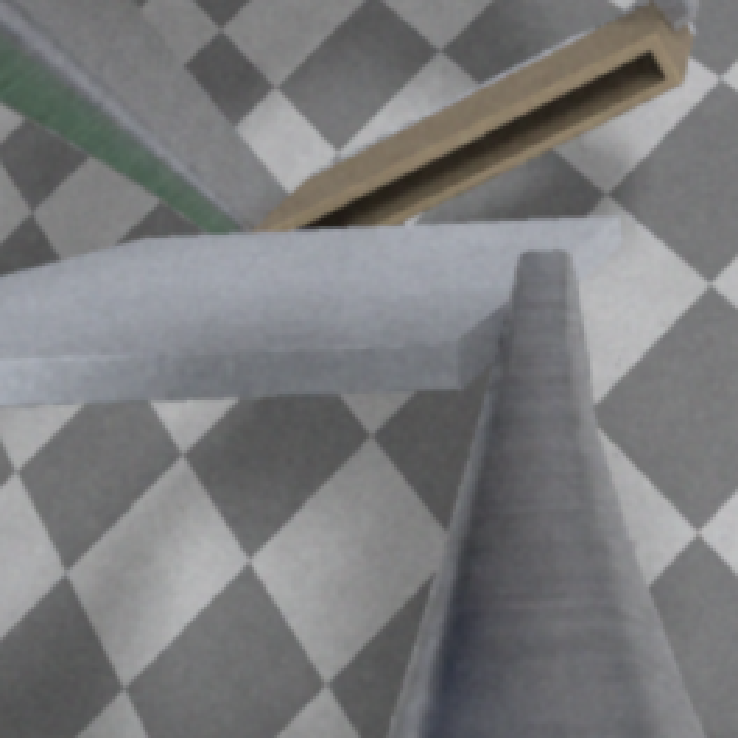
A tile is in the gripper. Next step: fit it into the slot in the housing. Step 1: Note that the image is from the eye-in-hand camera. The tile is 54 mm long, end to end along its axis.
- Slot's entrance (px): (451, 168)
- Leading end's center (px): (382, 240)
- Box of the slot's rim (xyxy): [251, 49, 667, 276]
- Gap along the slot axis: 0.72 cm
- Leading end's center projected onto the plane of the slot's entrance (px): (401, 216)
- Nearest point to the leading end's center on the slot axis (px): (435, 191)
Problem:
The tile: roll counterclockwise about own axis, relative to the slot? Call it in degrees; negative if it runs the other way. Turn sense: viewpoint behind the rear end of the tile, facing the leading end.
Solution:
-23
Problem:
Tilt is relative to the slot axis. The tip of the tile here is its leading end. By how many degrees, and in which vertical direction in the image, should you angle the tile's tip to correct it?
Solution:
14° up
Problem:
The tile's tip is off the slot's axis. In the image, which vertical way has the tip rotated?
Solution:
Down
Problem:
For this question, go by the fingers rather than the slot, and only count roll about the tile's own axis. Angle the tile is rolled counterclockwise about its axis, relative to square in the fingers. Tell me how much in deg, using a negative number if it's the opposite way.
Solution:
+1
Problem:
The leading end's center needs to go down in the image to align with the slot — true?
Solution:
No
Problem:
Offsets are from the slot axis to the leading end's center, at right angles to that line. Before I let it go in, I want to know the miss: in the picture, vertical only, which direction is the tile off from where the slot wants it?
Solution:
Down
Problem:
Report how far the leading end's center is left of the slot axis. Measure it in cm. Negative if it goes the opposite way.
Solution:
+0.66
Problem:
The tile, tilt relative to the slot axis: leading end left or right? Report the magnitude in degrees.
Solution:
Right, 3°
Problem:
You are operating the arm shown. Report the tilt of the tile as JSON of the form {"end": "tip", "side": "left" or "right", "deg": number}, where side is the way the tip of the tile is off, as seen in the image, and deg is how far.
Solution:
{"end": "tip", "side": "right", "deg": 3}
